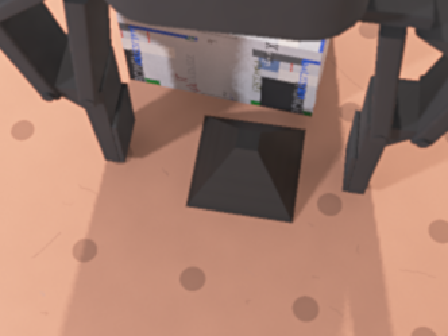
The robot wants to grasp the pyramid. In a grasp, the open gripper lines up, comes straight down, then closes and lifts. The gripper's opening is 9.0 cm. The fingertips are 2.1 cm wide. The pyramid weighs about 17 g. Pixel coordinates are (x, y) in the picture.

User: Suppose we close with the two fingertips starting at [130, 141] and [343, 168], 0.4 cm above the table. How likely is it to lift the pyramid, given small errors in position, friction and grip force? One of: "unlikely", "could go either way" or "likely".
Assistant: could go either way
